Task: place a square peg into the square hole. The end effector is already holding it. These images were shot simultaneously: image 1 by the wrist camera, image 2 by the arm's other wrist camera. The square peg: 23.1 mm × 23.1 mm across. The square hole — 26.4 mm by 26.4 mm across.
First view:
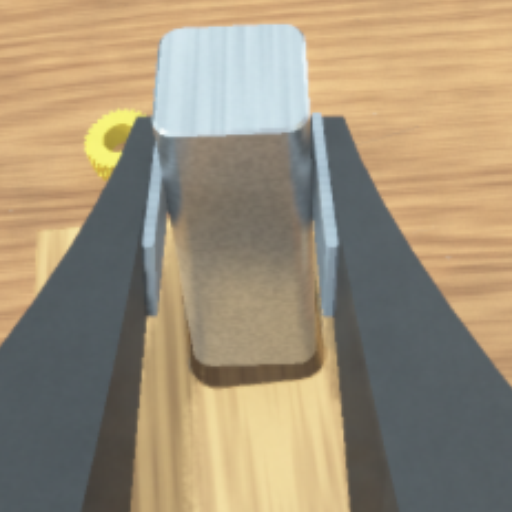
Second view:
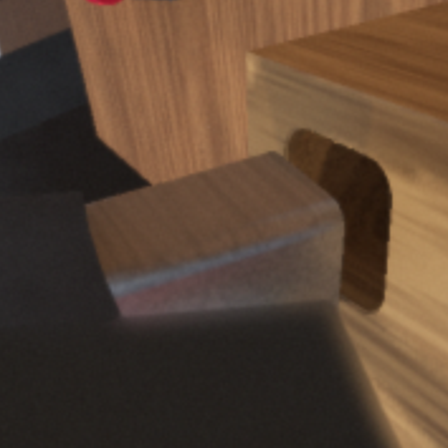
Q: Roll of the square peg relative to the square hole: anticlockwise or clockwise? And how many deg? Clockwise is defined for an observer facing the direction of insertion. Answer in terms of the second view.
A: 6° clockwise
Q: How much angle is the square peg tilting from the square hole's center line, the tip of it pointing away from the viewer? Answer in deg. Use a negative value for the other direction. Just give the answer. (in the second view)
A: -6
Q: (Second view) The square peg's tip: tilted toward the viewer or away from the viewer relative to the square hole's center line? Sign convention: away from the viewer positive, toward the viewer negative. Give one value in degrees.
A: -6
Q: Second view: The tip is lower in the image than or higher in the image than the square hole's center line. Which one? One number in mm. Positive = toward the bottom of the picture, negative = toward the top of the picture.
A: +1.0
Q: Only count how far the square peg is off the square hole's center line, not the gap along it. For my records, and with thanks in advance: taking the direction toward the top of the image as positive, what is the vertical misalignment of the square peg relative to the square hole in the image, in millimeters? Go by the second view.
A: -1.0 mm
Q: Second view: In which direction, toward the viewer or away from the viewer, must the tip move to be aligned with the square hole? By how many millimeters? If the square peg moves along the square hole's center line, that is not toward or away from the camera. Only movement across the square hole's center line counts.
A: 1.6 mm away
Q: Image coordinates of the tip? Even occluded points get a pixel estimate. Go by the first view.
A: x=254, y=311
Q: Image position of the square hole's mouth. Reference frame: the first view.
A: x=253, y=319
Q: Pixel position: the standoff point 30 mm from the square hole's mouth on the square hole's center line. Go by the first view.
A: x=252, y=240
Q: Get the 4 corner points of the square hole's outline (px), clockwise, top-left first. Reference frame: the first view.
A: x=183, y=267, x=309, y=255, x=329, y=375, x=192, y=389
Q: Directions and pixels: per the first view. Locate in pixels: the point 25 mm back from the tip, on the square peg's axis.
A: x=246, y=235
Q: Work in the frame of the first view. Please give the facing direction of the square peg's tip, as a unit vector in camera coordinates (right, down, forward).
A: [0.06, 0.73, 0.68]
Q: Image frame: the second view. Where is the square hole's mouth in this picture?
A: x=331, y=220
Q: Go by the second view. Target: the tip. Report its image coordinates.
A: x=303, y=236
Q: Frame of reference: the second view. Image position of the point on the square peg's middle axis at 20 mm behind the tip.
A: x=189, y=272
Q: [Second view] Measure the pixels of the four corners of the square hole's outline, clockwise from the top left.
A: x=285, y=122, x=392, y=169, x=380, y=323, x=285, y=259
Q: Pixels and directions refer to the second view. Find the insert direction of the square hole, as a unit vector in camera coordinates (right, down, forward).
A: [0.91, -0.31, 0.28]
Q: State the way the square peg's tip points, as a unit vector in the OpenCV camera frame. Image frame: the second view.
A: [0.93, -0.30, 0.19]
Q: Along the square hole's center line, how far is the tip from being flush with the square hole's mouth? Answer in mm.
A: 6.8 mm
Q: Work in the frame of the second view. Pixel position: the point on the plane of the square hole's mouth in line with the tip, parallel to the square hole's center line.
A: x=339, y=224
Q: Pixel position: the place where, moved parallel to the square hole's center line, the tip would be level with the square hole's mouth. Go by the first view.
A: x=254, y=328
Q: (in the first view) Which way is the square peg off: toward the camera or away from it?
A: Toward the camera, 1.9 mm.
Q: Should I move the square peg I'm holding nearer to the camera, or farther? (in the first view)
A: I should move it farther.
